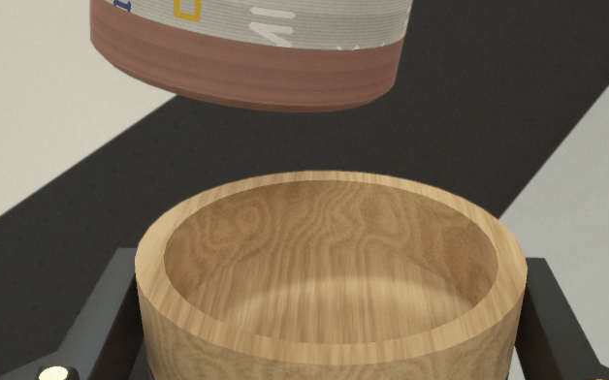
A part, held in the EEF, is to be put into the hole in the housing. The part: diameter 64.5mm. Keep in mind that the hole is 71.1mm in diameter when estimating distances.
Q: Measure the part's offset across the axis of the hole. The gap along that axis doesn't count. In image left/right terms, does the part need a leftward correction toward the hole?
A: No

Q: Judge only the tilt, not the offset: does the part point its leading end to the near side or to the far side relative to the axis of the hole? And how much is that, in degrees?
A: 1° to the far side

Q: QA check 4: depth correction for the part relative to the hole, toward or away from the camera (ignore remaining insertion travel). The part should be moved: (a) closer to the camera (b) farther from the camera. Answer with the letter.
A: a

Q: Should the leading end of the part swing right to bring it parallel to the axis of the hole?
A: Yes

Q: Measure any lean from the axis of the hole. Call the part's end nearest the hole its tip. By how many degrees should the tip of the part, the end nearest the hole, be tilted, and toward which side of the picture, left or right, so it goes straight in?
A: 8° to the right

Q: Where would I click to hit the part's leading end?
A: [246, 60]

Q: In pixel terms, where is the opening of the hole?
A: [331, 246]

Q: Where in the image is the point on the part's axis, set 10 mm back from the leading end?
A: [251, 13]

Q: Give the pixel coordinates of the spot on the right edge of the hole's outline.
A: [493, 245]

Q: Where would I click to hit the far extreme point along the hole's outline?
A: [324, 180]

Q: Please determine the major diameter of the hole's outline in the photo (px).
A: 334

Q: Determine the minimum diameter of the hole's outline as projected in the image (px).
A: 163

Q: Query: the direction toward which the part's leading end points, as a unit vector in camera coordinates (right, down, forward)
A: [-0.17, 0.83, 0.53]

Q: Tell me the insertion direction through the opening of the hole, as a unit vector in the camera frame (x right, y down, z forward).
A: [-0.02, 0.85, 0.53]

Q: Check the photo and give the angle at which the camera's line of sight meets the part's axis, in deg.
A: 74

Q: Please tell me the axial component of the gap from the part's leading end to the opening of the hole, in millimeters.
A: 34

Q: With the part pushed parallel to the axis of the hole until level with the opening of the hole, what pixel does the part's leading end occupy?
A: [252, 202]

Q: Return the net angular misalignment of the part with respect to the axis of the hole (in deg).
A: 8
